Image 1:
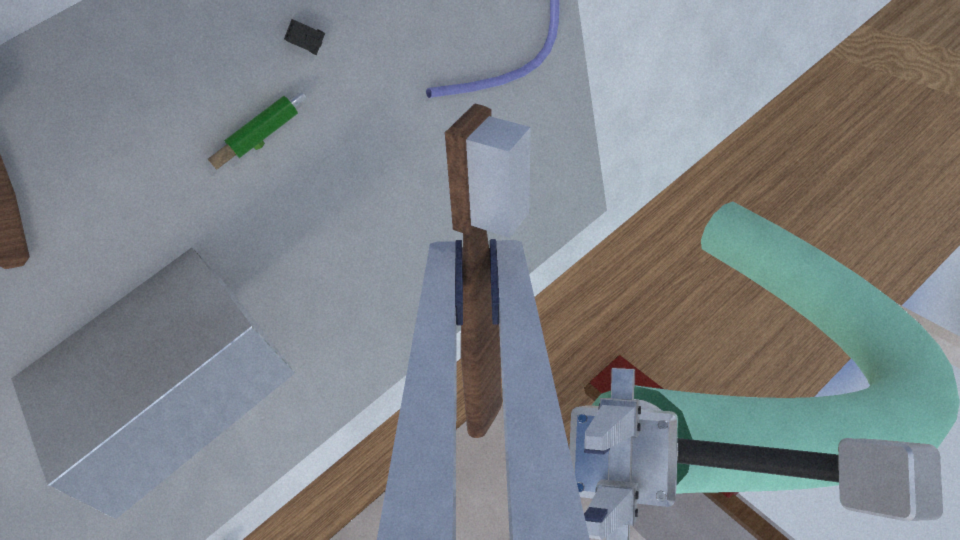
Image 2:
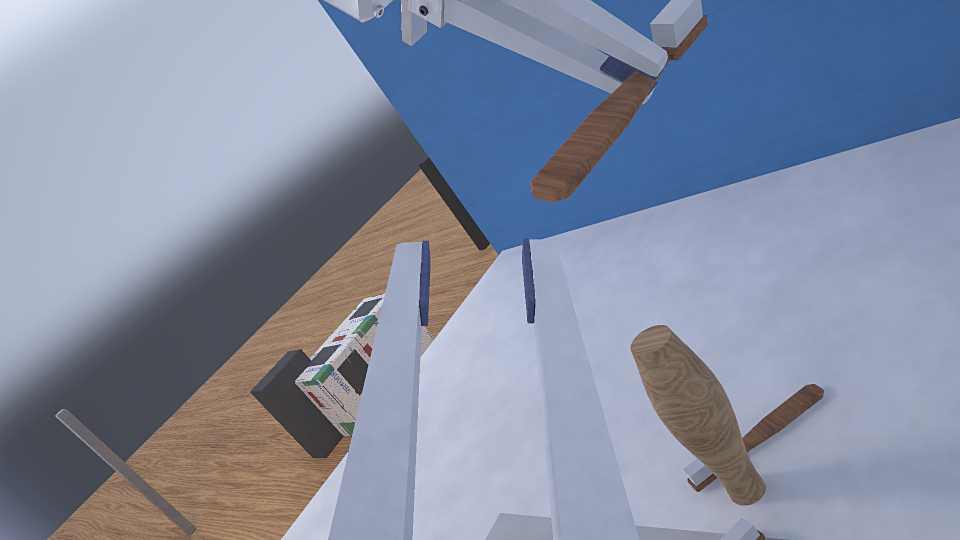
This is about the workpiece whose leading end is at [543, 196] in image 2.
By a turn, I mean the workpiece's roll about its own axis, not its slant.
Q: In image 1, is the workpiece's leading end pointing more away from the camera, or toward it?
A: away
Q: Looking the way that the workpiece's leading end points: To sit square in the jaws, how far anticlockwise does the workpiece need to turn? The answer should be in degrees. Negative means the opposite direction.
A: +30
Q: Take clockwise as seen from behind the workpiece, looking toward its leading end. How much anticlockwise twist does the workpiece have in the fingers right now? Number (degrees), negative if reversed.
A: -30
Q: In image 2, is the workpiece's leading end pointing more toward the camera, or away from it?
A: toward
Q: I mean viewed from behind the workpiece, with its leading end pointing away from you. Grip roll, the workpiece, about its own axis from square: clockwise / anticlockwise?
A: clockwise
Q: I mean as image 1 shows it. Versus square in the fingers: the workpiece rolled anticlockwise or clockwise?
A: clockwise
